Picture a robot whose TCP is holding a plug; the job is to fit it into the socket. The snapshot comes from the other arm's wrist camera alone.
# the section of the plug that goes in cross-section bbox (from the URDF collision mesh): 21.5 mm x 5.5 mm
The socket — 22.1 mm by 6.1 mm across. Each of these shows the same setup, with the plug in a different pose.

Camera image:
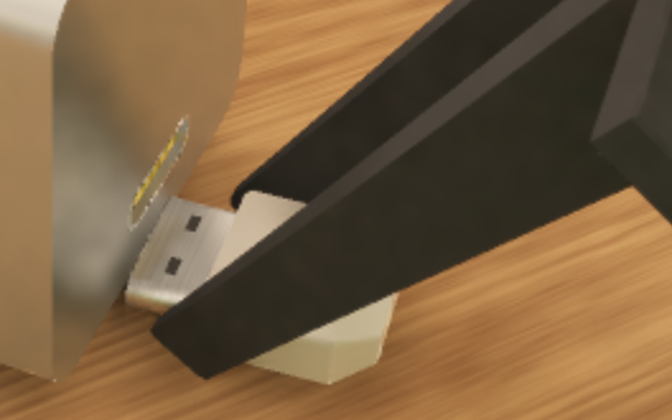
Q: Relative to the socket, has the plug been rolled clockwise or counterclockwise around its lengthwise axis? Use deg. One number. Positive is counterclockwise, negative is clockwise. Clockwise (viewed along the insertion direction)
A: 0

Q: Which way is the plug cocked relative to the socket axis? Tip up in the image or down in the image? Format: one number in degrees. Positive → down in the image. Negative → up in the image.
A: 4

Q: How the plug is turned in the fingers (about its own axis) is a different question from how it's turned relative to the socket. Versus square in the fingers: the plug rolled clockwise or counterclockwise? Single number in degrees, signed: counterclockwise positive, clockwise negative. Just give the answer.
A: 0

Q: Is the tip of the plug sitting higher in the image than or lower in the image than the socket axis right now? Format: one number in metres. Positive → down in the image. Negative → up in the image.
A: 0.012

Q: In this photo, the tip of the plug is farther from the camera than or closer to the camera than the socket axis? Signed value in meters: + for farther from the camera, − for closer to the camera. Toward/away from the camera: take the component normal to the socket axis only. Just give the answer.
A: 0.005

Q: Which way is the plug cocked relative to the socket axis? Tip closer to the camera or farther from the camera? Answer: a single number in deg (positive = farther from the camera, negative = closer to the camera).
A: -2
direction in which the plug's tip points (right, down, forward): [-0.97, -0.21, 0.14]
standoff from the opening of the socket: 0.001 m

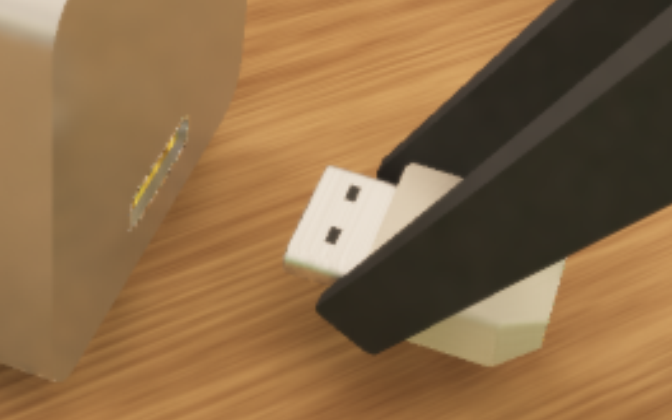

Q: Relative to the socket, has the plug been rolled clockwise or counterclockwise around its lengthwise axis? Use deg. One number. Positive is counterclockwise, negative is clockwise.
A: 0

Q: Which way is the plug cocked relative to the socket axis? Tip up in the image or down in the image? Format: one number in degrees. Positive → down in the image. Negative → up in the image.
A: 0

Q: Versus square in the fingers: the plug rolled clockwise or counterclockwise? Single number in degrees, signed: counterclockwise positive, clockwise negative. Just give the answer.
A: 0

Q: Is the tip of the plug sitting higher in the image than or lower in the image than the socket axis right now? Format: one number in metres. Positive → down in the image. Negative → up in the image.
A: 0.000

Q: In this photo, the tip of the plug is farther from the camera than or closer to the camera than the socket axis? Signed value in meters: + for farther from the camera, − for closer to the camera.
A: 0.000

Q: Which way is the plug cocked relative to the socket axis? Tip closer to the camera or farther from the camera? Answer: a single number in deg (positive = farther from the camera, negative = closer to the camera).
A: 0
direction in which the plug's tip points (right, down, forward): [-0.95, -0.27, 0.18]
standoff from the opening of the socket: 0.024 m

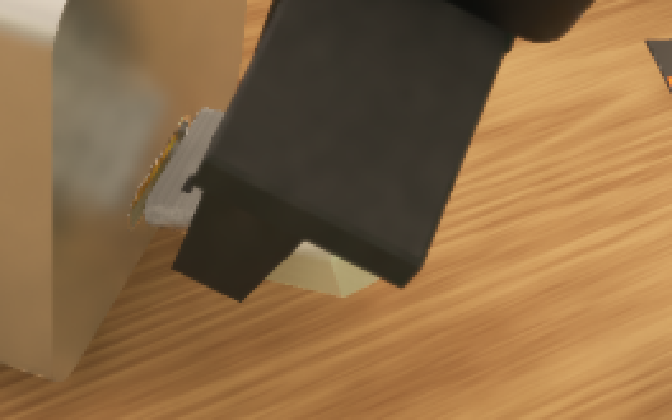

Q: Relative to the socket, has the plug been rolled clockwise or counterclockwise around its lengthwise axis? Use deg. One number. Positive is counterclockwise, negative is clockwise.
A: 11

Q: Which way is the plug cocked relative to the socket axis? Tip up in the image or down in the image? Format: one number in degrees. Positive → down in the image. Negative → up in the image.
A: 5

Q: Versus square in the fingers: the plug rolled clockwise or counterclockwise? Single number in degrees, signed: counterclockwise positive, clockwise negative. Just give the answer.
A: -7

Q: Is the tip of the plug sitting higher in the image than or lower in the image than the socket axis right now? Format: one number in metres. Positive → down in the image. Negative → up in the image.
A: -0.002

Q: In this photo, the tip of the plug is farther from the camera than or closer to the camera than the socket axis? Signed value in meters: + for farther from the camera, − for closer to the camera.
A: -0.002

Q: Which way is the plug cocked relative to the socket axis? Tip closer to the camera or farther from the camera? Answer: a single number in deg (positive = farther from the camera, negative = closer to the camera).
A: 14
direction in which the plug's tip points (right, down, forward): [-0.90, -0.13, 0.41]
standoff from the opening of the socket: 0.003 m

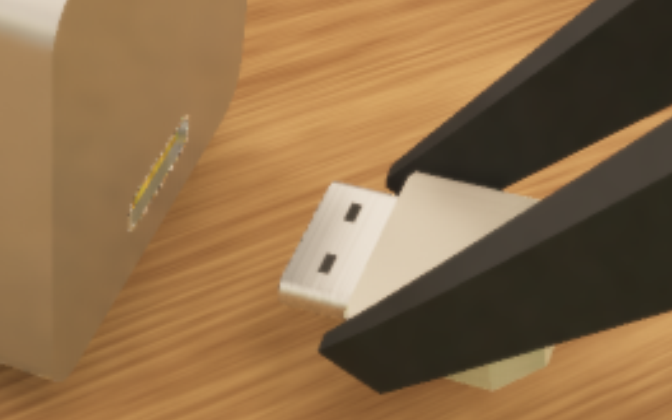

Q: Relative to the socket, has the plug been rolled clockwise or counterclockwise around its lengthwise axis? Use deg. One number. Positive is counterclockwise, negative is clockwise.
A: 11

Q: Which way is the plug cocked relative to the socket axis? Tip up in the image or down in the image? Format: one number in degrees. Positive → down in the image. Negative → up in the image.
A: 3

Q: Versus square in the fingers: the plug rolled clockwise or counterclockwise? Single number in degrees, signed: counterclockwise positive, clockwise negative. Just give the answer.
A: 0

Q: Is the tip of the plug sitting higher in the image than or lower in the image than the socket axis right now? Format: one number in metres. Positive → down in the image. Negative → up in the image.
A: 0.003

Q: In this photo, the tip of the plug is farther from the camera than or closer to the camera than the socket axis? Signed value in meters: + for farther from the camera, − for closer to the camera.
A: -0.006

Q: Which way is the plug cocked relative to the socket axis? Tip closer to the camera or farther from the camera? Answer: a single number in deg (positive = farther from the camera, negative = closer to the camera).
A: 12
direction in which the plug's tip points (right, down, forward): [-0.91, -0.17, 0.37]
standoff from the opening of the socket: 0.026 m

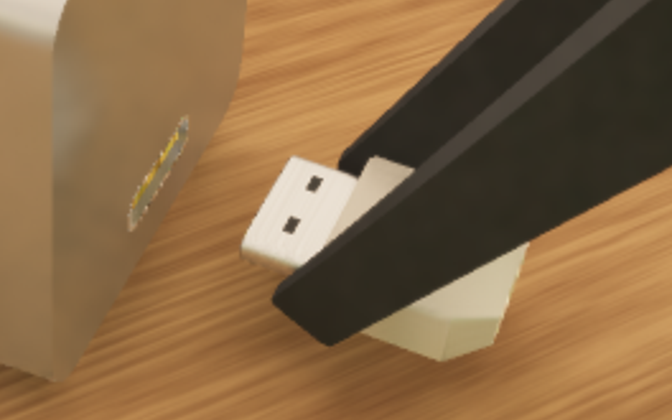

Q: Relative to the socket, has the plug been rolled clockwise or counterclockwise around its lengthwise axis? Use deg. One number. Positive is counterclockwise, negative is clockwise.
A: 0

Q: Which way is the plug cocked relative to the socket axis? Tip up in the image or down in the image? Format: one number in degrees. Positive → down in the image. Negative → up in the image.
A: -2

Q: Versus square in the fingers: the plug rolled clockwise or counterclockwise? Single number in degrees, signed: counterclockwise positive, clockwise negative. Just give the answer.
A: 0

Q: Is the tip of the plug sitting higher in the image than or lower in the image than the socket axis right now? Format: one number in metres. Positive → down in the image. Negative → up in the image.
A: 0.000

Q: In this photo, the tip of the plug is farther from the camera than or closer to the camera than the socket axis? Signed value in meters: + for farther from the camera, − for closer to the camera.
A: 0.000

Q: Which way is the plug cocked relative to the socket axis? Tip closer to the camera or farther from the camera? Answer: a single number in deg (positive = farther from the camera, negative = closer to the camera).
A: 1
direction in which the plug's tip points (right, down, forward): [-0.93, -0.30, 0.20]
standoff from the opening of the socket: 0.017 m

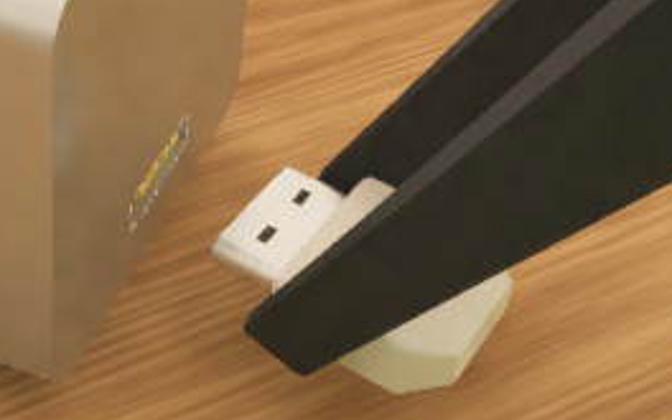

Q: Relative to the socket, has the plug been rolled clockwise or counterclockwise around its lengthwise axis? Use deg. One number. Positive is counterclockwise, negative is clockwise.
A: -1

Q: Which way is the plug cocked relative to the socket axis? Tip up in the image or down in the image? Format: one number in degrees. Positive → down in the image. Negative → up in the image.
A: -9

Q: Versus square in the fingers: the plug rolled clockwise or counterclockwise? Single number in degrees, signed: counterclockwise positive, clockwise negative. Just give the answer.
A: 0

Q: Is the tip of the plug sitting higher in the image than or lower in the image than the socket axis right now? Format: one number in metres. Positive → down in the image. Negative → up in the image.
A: 0.002

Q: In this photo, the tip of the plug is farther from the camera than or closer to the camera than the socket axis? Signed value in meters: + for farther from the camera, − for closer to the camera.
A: -0.005

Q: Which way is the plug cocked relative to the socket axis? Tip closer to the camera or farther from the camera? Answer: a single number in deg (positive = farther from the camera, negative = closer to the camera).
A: 9
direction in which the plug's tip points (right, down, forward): [-0.86, -0.38, 0.34]
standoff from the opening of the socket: 0.016 m
